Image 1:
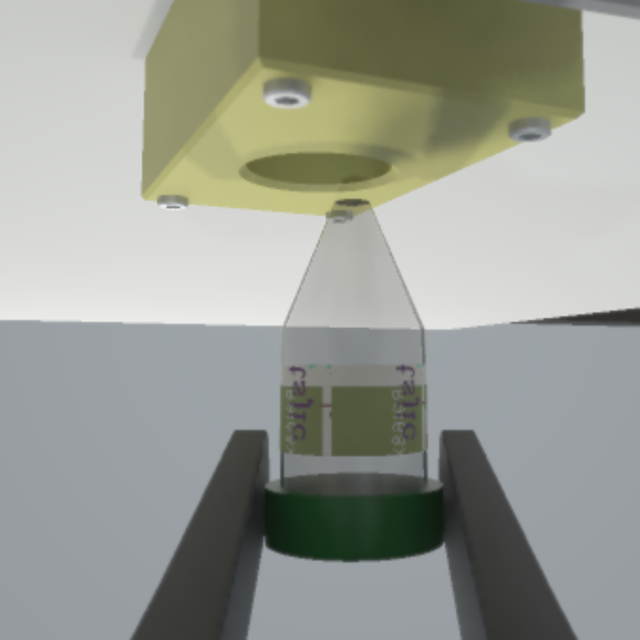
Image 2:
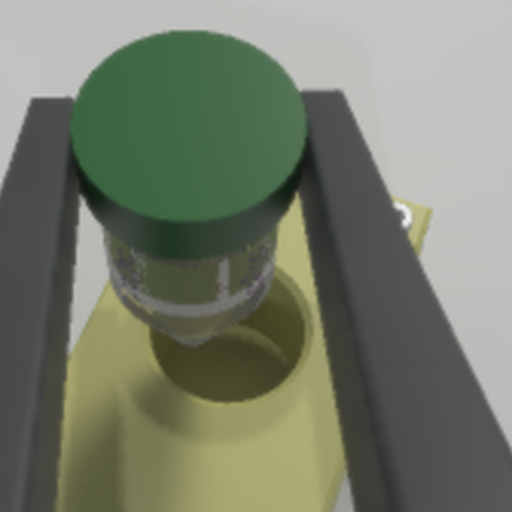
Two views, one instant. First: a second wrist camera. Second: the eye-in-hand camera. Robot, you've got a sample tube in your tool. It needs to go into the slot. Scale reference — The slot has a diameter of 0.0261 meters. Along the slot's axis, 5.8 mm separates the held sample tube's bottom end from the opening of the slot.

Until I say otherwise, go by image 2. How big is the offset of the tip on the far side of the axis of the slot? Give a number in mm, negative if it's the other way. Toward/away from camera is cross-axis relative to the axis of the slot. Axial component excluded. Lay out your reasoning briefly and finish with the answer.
Image 2: tip at (192, 328), slot at (227, 326)
Image 1: tip at (352, 202), slot at (319, 174)
Let g be the gap along the axis, d the offset away from image 2's camera, and s the offset to the right in image 2
s ≈ -5.7 mm
In image 2 it looks -0.6 mm out along the axis: 0.44 g + 0.9 d + 0.03 s = -0.6
In image 1 it looks 4.8 mm out along the axis: 0.97 g + 0.25 d = 4.8
Solving: g = 5.8 mm, d = -3.3 mm
Answer: -3.3
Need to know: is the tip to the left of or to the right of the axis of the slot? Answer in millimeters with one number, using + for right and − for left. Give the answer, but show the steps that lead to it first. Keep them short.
Tip at (192, 328), slot at (227, 326)
Gap along the axis ≈ 5.8 mm
Pushed straight in, it lands at (192, 343)
Its miss has a component of 34.4 px left
Scale that way ≈ 6.01 px/mm
Offset = 34.4 / 6.01 = 5.7 mm
Answer: -5.7
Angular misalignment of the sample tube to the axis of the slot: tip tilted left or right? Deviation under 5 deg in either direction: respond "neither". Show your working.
Tip at (192, 328)
50 mm back along its center line: (189, 153)
If it were straight, that would be at (191, 156)
The difference has a component of 2.7 px left
At about 7.64 px/mm, that's 2.7 / 7.64 = 0.4 mm
Its tail end leans asin(0.4 / 50) = 0° that way
Answer: neither
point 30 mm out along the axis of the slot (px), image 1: (318, 341)
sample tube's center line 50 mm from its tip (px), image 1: (353, 494)
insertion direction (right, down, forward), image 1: [0.00, -0.99, 0.12]
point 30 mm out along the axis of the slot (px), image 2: (231, 235)
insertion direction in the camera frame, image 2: [0.00, 0.59, 0.81]
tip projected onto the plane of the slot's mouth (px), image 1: (352, 170)
